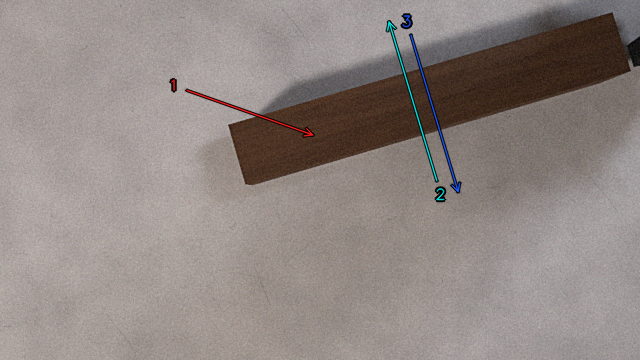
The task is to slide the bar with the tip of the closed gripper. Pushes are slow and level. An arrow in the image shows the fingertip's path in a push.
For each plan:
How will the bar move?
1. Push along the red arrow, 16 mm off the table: It slides, and turns counterclockwise by about 15° (seen from above).
